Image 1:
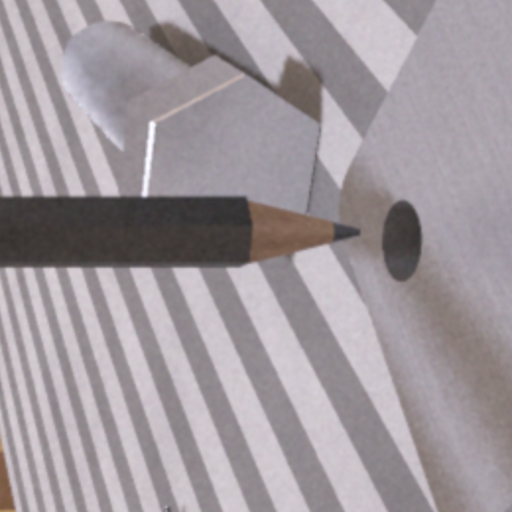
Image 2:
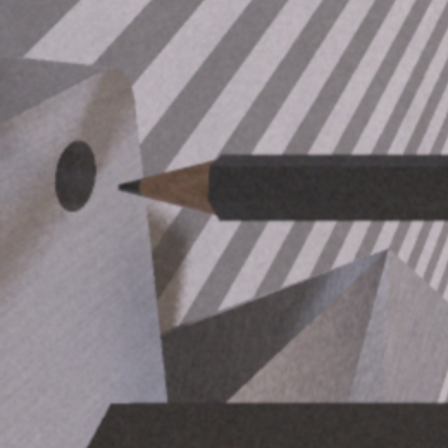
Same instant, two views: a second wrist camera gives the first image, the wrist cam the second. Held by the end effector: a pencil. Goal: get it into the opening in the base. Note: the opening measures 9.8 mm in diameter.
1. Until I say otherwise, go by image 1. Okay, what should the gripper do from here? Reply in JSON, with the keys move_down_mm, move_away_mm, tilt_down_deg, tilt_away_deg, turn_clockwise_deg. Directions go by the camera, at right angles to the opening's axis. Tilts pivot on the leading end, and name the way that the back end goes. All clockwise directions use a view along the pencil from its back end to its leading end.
{"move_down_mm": 1.0, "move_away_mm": 0.6, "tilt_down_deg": -1, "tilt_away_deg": -6, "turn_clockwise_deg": 0}
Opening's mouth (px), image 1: [401, 241]
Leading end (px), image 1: [359, 232]
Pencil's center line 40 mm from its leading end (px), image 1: [21, 232]
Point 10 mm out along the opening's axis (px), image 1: [321, 240]
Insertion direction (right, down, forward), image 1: [0.99, 0.01, 0.11]
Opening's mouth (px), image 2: [76, 176]
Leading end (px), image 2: [119, 187]
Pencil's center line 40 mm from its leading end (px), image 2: [414, 187]
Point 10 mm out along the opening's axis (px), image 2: [148, 184]
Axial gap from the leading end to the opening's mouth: 5.6 mm
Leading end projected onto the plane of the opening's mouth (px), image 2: [78, 182]
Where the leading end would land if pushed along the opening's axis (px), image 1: [404, 232]

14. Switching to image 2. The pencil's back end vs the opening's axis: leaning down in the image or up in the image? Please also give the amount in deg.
Up, 6°

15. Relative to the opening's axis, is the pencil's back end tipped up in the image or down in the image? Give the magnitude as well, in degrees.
Up, 6°
